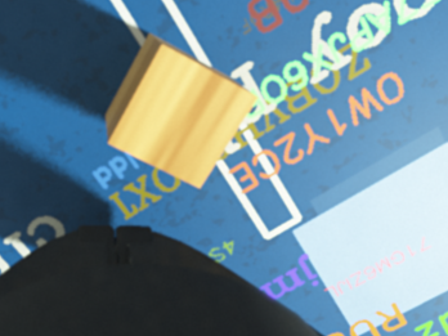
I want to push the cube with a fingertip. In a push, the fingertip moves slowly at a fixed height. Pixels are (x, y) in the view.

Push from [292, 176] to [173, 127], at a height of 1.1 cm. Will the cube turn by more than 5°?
Yes.

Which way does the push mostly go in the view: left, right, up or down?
left
